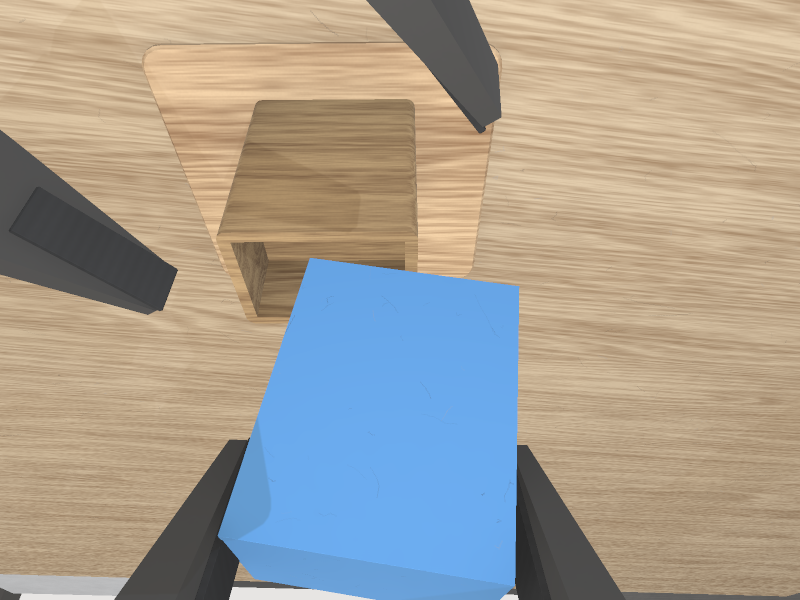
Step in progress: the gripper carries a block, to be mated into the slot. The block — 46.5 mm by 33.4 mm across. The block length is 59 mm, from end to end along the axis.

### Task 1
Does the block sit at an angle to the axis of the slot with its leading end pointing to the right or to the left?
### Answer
Right
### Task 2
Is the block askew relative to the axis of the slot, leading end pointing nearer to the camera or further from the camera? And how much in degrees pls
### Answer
1° nearer
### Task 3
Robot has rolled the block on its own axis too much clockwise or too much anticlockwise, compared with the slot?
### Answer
clockwise
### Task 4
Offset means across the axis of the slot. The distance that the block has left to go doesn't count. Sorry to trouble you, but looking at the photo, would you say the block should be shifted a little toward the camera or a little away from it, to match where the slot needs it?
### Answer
away
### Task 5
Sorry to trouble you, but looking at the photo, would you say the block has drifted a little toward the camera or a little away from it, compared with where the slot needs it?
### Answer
toward
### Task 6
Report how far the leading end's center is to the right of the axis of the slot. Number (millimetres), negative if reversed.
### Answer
23.0
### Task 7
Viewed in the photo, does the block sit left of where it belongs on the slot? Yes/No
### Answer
No
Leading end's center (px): (409, 315)
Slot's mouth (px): (324, 282)
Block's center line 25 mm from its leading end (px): (394, 408)
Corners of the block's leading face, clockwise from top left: (310, 257), (519, 286), (492, 364), (321, 339)
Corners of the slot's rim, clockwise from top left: (230, 242), (404, 241), (405, 316), (257, 316)
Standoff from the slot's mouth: 23.8 mm
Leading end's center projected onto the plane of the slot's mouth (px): (408, 245)
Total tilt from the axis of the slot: 8°
